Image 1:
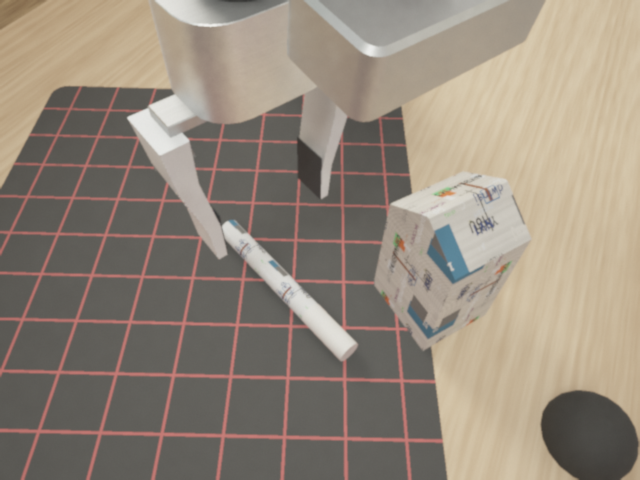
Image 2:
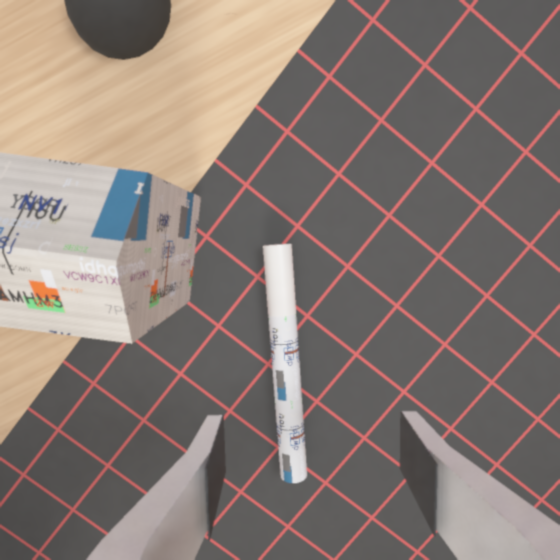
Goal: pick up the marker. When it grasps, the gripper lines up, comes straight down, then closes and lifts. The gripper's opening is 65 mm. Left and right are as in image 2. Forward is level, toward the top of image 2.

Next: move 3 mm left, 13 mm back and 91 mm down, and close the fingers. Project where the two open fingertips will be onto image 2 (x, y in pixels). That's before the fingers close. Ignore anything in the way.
(241, 384) and (349, 382)

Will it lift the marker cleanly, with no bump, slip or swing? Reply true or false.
true

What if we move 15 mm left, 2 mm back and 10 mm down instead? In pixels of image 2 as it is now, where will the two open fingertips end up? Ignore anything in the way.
(190, 434) and (354, 431)

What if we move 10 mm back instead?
(225, 469) and (398, 466)

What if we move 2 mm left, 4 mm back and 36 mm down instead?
(231, 411) and (372, 408)
